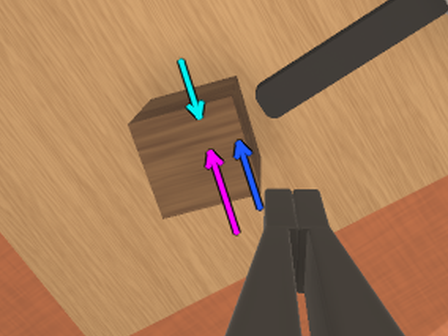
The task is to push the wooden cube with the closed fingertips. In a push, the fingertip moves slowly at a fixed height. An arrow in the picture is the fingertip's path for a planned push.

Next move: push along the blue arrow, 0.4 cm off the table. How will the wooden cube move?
It slides, and turns counterclockwise by about 20° (seen from above).
